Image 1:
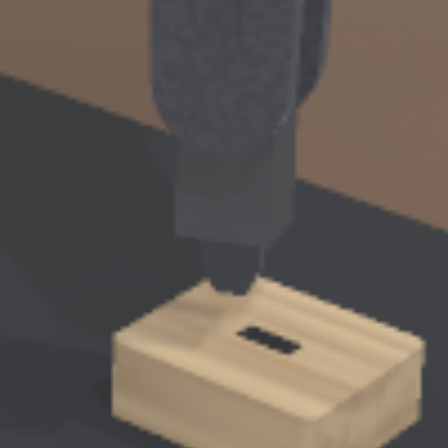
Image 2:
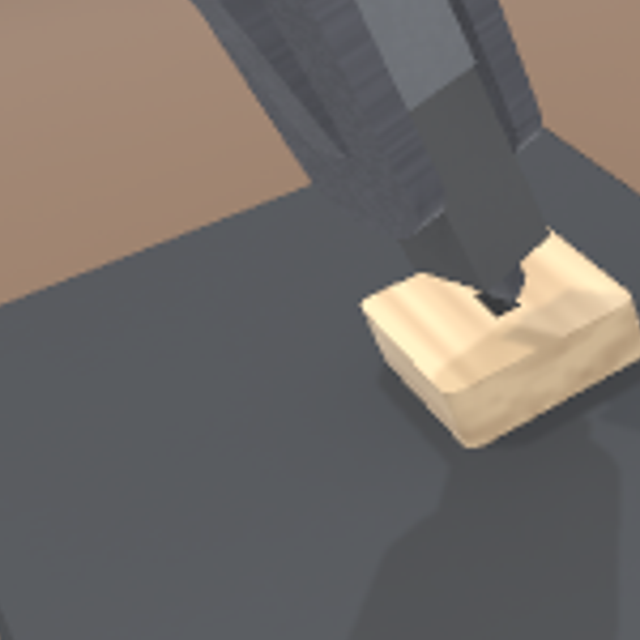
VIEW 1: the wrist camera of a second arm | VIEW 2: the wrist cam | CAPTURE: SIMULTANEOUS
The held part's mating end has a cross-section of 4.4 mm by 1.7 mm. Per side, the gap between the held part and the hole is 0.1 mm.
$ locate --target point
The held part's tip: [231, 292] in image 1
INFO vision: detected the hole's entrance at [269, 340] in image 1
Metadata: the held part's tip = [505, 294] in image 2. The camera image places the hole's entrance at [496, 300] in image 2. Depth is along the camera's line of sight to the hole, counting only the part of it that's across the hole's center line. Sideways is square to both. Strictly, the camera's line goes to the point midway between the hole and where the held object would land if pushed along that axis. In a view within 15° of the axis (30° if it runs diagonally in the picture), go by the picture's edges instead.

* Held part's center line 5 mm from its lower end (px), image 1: [234, 225]
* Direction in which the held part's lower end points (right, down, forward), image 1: [-0.03, 0.99, 0.10]
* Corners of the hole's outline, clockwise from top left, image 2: [472, 295], [496, 283], [521, 305], [496, 317]
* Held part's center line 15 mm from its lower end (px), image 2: [434, 154]
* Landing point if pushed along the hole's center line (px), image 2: [514, 318]
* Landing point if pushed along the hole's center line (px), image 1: [230, 323]

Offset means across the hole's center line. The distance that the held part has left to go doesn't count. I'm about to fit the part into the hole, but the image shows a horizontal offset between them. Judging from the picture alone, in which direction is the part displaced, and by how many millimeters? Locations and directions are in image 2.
Right, 0.7 mm.

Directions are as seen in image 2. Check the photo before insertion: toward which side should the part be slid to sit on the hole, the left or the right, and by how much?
The left, 0.7 mm

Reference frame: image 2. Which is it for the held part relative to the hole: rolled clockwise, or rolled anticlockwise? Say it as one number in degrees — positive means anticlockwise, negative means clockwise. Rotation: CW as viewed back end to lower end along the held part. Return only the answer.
+20

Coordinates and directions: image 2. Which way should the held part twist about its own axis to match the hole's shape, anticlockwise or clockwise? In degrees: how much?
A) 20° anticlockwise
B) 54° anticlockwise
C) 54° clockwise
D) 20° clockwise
D

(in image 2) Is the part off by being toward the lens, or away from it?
Toward the lens, 3.5 mm.

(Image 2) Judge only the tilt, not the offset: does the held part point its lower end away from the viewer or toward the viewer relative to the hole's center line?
Away

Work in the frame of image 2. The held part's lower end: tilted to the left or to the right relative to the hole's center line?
Right

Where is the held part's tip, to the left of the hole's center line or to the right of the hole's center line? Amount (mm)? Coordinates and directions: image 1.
Left, 2.9 mm

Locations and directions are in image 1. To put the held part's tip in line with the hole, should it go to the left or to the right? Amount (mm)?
Right, 2.9 mm
